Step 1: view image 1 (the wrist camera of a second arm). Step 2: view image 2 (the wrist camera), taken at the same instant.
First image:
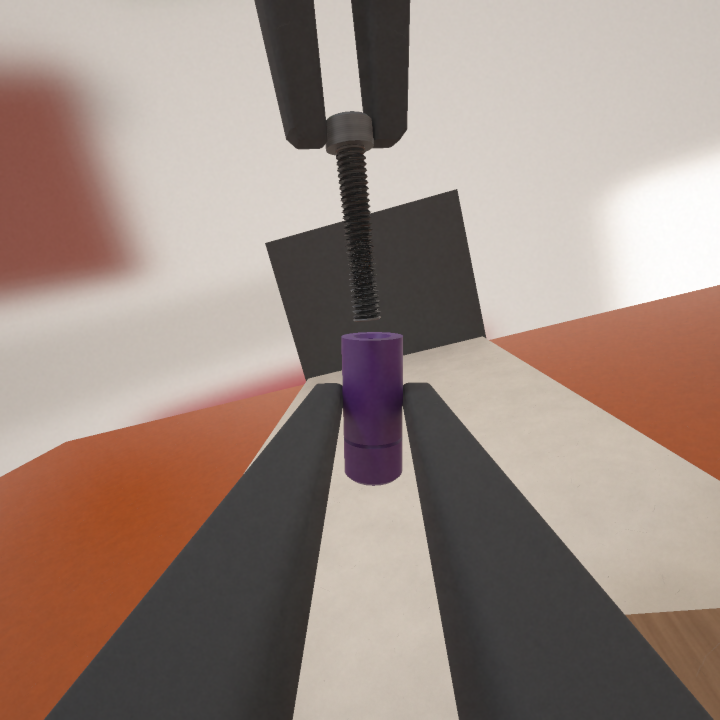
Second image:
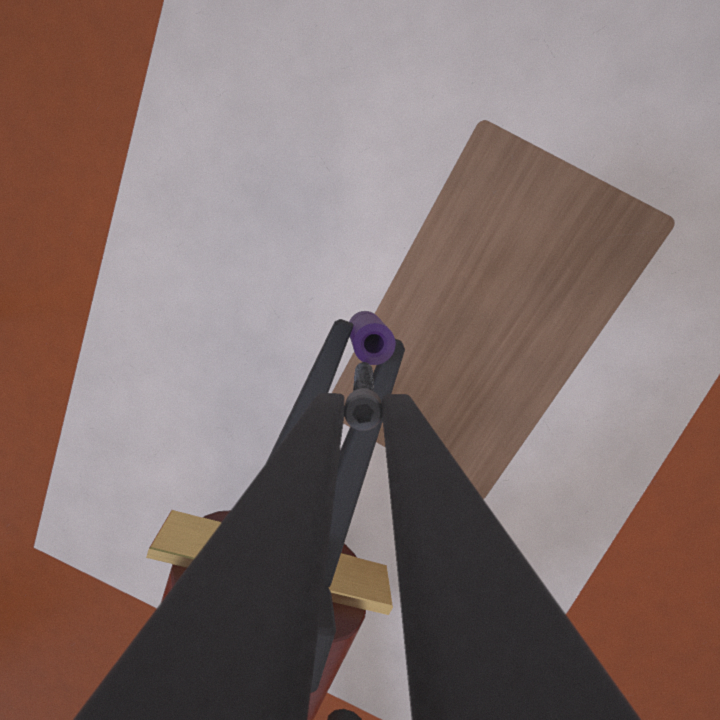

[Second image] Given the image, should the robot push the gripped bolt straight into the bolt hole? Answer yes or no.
No. Tilt the gripped bolt's tail end 5° right, pivoting on its leading end. Shift the gripped bolt 4.0 mm right and 7.7 mm toward the top of the picture. Then push it straight in.
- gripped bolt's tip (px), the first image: (367, 319)
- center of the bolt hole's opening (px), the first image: (372, 336)
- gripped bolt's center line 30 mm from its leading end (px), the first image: (351, 166)
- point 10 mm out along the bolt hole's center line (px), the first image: (371, 292)
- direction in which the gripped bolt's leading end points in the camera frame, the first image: [0.10, 0.97, 0.22]
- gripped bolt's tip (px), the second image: (363, 370)
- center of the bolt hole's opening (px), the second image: (374, 344)
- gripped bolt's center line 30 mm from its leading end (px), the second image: (363, 401)
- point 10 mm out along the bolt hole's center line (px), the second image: (378, 350)
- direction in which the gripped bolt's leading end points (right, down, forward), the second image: [0.01, -0.24, 0.97]
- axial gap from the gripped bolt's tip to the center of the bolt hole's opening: 4.6 mm
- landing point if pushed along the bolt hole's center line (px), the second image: (362, 366)
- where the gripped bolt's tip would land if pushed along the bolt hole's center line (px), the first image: (367, 341)
